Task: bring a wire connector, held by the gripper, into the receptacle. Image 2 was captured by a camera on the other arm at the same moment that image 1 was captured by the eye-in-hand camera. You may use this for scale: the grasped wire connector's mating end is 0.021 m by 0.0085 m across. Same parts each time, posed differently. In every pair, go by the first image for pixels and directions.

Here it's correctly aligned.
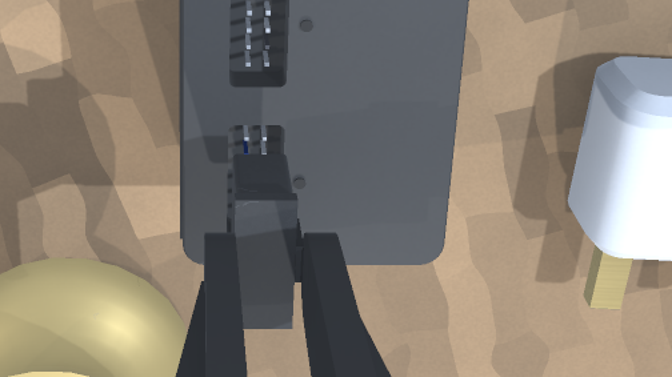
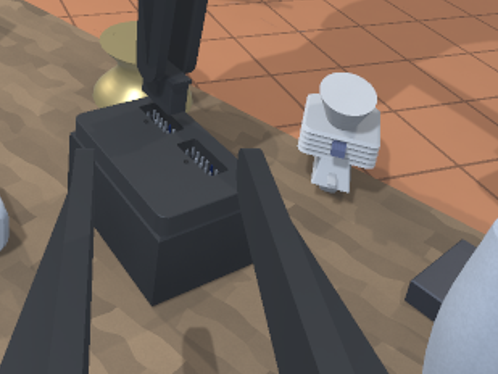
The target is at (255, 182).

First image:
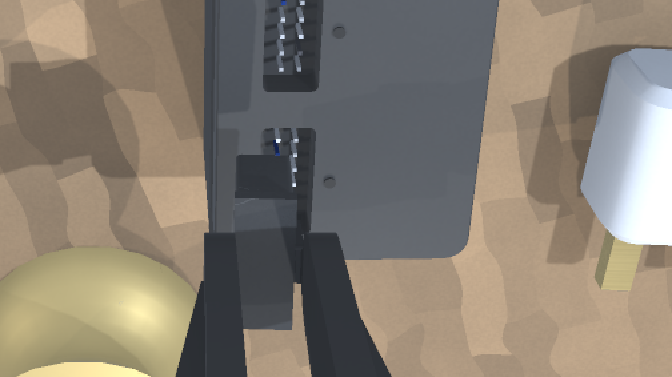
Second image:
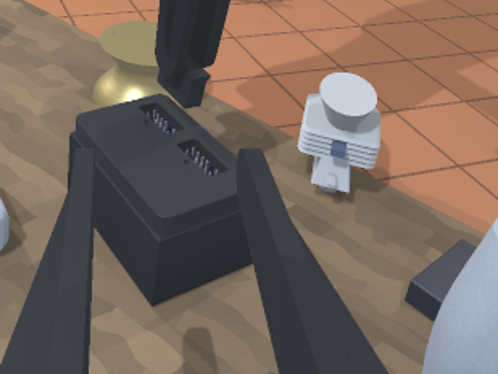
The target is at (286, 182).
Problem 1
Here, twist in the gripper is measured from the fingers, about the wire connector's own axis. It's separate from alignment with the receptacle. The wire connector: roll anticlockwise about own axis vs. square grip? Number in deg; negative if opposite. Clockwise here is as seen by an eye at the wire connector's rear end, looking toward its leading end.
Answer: 0
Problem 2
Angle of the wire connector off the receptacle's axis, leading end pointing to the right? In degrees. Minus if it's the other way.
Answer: +3
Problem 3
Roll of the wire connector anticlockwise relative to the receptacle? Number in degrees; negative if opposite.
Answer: 0
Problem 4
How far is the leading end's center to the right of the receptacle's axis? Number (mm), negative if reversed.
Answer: -4.8

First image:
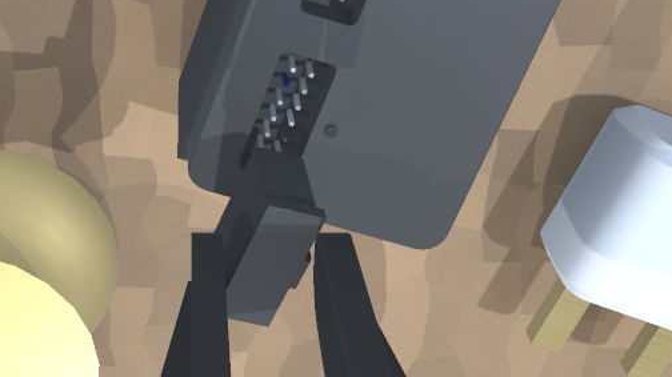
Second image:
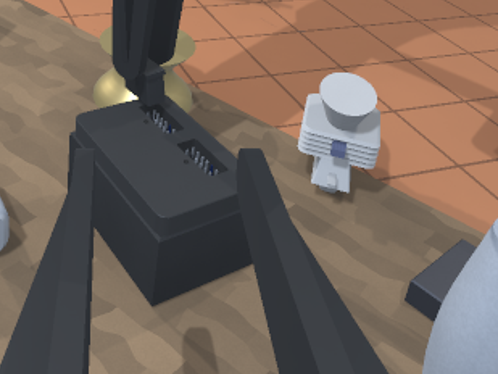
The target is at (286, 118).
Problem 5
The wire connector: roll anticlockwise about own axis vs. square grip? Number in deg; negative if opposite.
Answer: -20
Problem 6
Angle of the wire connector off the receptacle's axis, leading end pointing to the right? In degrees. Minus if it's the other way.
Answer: -3
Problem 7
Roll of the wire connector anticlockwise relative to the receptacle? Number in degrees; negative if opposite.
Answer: -2
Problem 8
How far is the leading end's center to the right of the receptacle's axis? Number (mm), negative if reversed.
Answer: -6.8

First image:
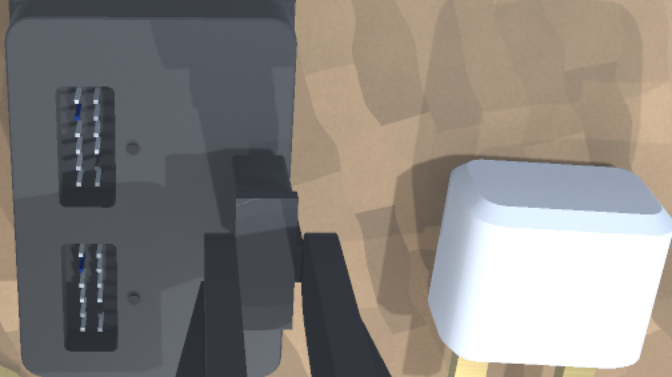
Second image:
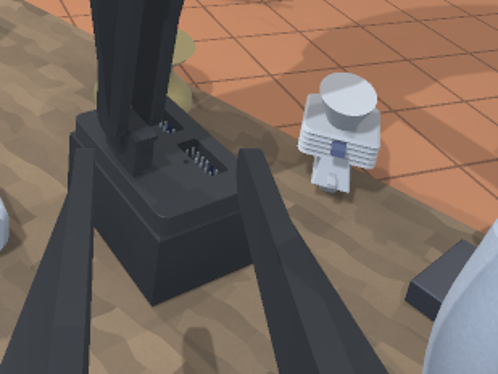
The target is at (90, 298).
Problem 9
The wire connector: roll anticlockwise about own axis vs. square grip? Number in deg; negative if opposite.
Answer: 0
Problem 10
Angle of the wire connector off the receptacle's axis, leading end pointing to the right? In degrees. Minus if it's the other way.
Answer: -1
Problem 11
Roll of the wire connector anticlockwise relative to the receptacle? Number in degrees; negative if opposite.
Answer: 0
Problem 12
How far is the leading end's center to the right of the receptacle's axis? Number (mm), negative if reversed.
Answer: +27.1
